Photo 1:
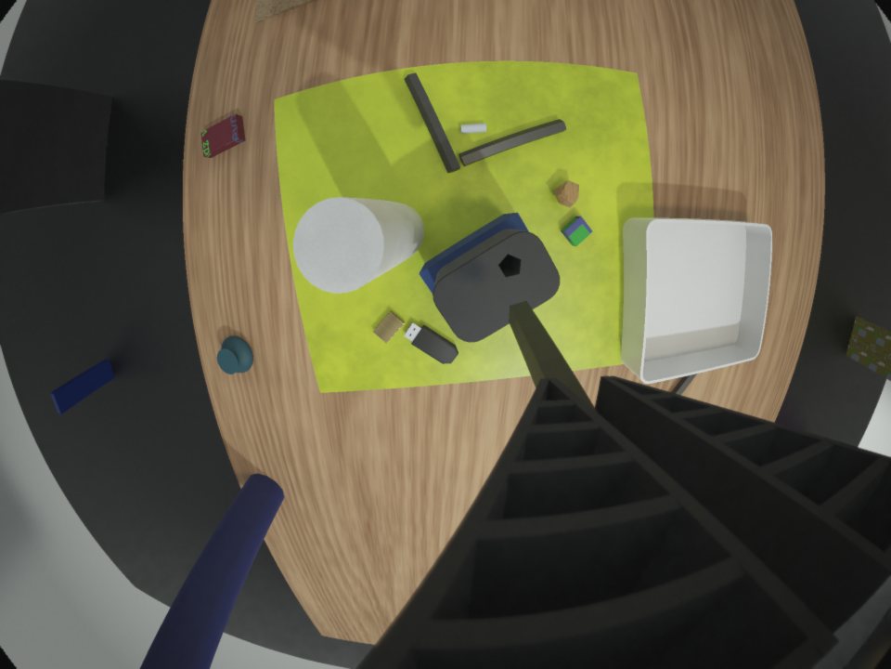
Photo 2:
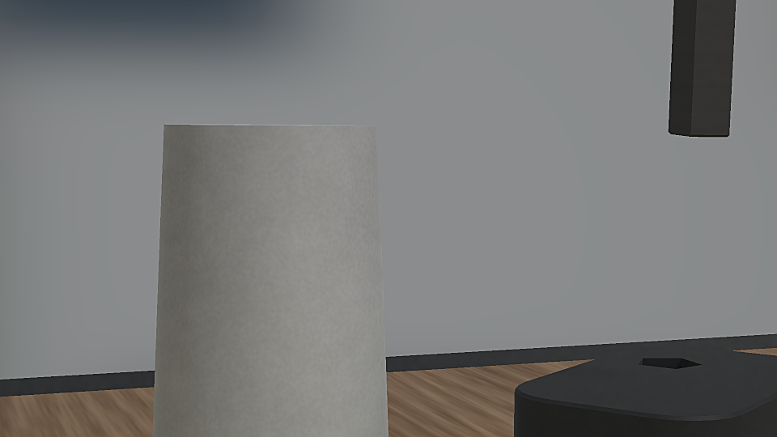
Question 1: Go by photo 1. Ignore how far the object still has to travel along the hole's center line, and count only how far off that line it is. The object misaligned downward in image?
Yes
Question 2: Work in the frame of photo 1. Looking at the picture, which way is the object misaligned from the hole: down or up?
Down
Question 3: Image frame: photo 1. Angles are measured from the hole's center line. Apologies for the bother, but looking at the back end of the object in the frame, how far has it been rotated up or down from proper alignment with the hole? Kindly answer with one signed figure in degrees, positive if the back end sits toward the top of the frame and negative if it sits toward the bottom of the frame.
-3°
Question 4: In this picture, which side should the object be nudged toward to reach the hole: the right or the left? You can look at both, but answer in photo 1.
It should be nudged toward the right.
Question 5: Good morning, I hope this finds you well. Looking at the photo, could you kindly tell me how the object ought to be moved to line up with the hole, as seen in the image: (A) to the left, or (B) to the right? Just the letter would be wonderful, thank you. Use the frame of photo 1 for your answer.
B
